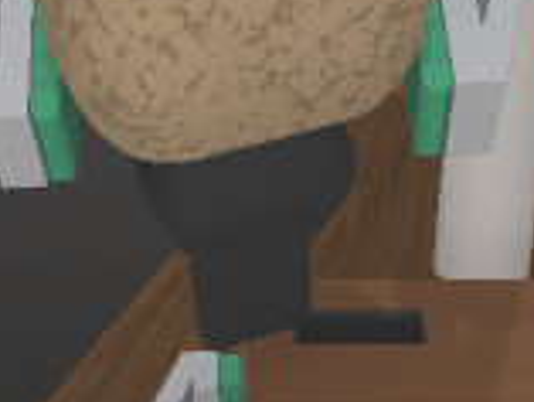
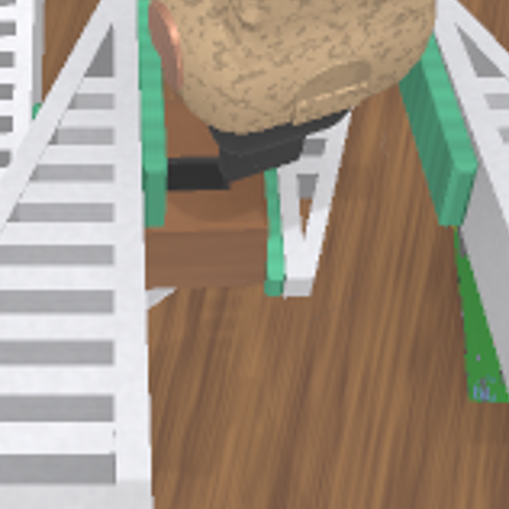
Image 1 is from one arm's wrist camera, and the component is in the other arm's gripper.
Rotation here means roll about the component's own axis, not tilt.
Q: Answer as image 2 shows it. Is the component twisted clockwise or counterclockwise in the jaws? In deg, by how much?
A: 18.9 degrees counterclockwise

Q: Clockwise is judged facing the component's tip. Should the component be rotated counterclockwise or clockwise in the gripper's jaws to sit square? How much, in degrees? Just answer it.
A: 18.9 degrees counterclockwise

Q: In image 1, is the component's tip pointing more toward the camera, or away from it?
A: Away

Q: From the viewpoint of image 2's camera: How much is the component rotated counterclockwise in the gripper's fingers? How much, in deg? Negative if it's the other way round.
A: +18.9

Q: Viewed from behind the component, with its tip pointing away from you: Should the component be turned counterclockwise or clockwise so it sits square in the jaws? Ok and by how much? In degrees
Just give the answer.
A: 18.9 degrees clockwise
